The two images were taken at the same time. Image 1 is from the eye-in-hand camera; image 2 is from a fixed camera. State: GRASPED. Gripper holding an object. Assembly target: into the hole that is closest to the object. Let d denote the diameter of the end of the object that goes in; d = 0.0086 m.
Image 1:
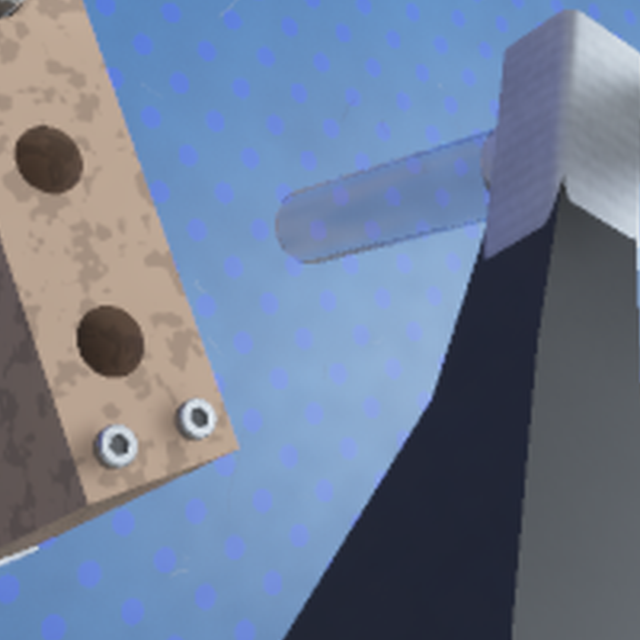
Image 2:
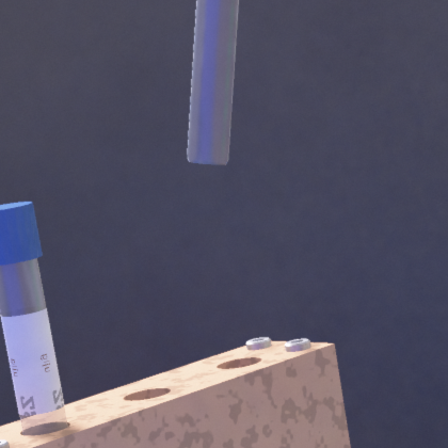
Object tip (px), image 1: (305, 227)
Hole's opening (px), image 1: (111, 341)
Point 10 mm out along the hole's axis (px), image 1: (152, 316)
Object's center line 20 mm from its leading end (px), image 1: (406, 198)
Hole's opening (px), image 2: (239, 363)
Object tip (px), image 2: (207, 163)
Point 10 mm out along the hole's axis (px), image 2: (231, 316)
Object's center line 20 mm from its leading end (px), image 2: (213, 65)
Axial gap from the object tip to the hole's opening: 42.6 mm
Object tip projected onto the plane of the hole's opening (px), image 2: (240, 363)
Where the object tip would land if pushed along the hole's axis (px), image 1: (110, 343)
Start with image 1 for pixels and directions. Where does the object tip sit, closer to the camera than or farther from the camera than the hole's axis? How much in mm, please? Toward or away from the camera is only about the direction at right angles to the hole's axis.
0.2 mm closer
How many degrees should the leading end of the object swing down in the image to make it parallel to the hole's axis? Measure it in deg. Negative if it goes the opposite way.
+8
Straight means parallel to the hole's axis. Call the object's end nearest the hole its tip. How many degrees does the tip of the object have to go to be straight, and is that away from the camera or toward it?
10°, toward the camera
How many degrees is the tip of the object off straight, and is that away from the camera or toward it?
10°, away from the camera
